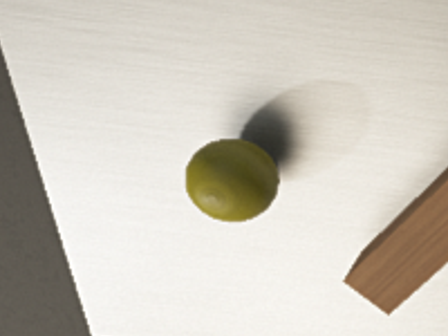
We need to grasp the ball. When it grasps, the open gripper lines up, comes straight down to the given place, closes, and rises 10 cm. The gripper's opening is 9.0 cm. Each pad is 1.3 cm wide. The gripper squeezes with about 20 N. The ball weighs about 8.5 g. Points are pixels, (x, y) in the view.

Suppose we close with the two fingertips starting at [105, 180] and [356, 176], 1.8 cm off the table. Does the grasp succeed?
Yes.
